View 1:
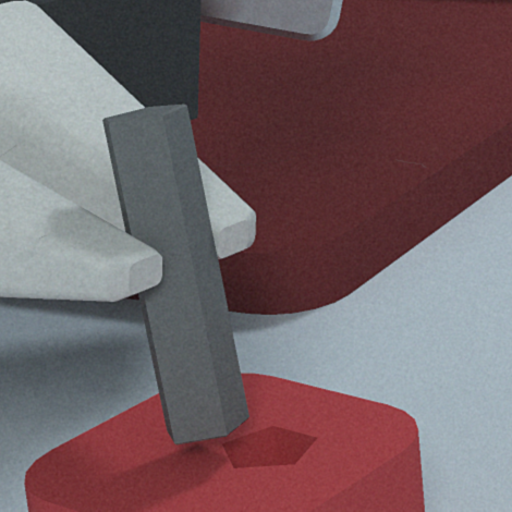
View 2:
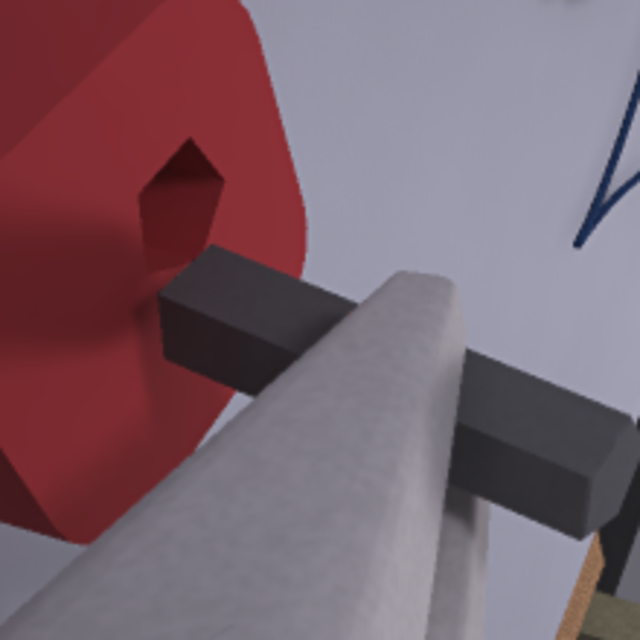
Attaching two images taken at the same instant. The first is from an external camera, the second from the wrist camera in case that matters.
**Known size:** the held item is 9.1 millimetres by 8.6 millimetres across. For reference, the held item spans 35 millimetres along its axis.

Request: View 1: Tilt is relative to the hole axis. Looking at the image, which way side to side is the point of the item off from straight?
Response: Right
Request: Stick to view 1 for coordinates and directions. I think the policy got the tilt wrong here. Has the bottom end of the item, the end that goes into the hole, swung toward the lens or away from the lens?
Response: toward
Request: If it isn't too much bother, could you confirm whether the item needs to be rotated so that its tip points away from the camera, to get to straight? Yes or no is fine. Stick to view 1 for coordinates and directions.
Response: Yes
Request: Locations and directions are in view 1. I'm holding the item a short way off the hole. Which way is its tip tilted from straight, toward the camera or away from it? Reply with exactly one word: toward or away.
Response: toward
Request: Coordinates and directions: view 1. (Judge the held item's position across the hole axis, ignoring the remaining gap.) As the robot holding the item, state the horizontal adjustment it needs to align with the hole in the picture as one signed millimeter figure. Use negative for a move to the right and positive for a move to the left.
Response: -6.3 mm
